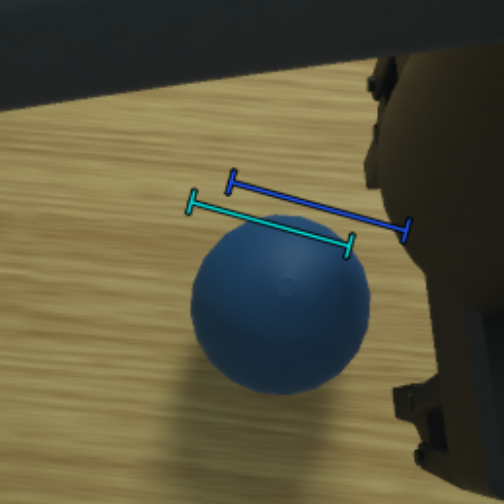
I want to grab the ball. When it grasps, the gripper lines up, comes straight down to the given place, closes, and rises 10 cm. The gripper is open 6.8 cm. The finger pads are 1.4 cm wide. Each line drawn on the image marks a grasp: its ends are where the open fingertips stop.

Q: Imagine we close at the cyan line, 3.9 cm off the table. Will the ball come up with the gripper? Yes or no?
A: No
